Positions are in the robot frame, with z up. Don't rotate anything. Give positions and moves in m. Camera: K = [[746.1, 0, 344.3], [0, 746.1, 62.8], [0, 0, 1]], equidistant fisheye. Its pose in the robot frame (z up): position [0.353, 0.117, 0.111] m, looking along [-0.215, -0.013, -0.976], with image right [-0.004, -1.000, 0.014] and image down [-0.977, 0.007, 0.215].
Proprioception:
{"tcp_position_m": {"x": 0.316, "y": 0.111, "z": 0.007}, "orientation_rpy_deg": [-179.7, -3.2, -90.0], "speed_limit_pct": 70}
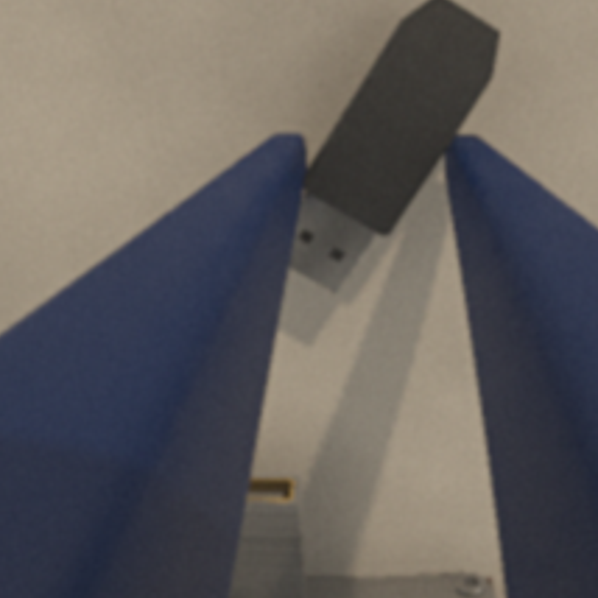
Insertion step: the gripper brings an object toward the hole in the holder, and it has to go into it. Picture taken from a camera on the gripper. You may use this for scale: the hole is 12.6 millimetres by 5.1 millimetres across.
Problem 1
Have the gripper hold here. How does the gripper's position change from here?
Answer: {"x": 0.000, "y": 0.000, "z": 0.000}
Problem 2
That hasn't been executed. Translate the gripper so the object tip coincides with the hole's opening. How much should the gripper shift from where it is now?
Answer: {"x": -0.045, "y": 0.010, "z": 0.001}
